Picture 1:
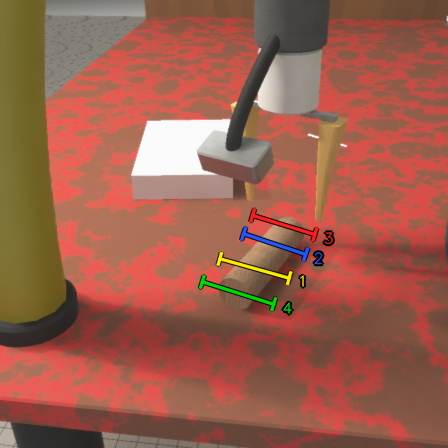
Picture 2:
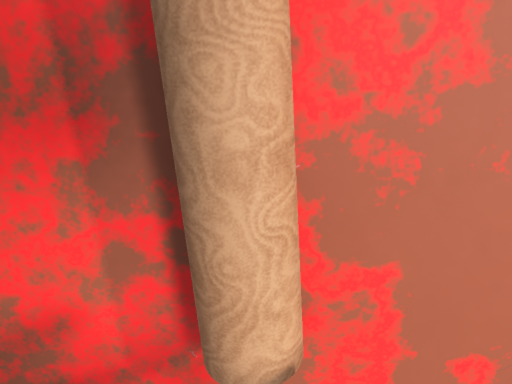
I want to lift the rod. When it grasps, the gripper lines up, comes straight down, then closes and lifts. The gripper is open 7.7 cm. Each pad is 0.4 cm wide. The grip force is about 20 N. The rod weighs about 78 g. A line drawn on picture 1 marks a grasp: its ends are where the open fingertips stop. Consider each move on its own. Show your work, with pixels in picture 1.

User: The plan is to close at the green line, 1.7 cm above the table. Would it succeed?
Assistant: Open fingertips: (202, 281) and (273, 304)
Way in: clear.
The fingers overlap it by 1.8 cm from their tips.
Width at the pads: 3.5 cm
Once gripped, the pads press on it head-on.
Weight: about 78 g
Center of mass: (264, 259), 6.3 cm horizontally from the middle of where it's gripped
The pads can hold that.
Answer: Yes.

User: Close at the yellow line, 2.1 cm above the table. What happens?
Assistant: Open fingertips: (219, 258) and (289, 278)
Way in: clear.
The fingers overlap it by 1.5 cm from their tips.
Width at the pads: 3.4 cm
Once gripped, the pads press on it about 15° from head-on.
Weight: about 78 g
Center of mass: (264, 259), 2.3 cm horizontally from the middle of where it's gripped
The pads can hold that.
Answer: It's held firmly, and lifts cleanly.
